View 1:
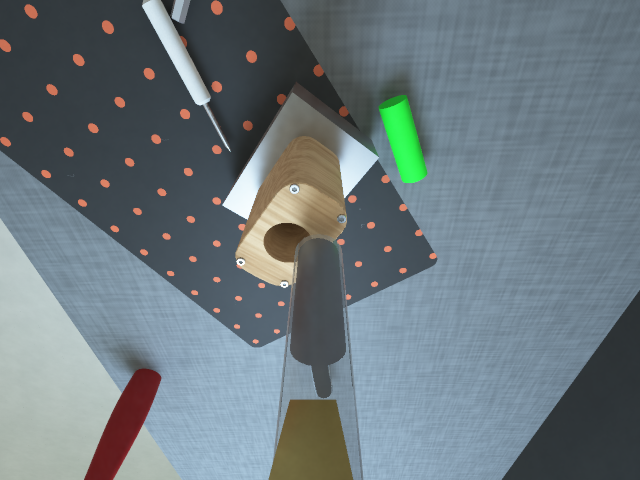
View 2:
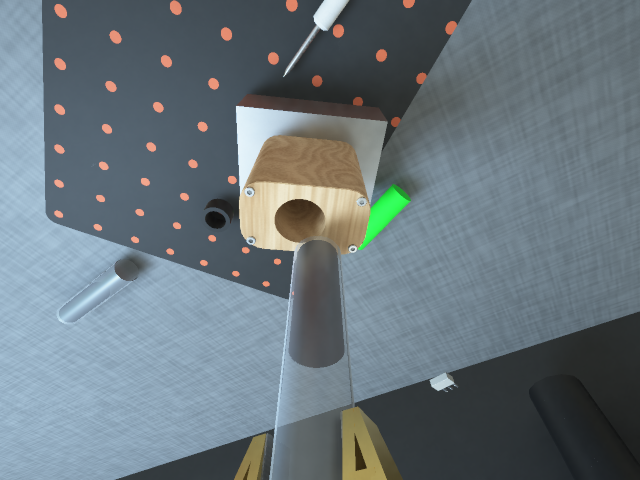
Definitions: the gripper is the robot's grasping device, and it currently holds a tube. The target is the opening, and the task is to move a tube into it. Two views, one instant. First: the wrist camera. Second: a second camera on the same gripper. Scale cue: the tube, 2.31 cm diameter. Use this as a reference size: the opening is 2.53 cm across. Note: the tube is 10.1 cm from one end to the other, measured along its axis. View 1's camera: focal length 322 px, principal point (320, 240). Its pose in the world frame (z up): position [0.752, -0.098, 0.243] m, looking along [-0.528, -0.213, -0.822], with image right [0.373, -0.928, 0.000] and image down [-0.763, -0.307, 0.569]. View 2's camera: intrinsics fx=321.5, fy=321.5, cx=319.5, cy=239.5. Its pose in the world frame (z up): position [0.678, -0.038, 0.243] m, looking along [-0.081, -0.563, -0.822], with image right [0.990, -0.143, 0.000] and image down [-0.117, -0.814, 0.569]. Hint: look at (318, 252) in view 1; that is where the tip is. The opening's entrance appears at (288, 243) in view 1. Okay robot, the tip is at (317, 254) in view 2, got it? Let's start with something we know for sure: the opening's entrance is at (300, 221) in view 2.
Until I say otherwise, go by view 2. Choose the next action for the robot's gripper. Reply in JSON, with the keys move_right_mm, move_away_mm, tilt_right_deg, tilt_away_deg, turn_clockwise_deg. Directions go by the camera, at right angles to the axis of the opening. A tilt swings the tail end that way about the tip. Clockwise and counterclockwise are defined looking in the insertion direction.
{"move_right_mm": -9.4, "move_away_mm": -12.7, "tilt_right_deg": 0, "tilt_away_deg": 0, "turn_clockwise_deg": 0}
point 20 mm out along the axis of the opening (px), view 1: (284, 268)
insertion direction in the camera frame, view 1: [0.00, -0.57, 0.82]
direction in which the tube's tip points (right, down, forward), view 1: [0.00, -0.57, 0.82]
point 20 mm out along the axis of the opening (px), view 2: (297, 245)
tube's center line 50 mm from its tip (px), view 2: (316, 336)
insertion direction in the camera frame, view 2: [0.00, -0.57, 0.82]
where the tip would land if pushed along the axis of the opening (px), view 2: (317, 243)
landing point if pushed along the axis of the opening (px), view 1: (318, 242)
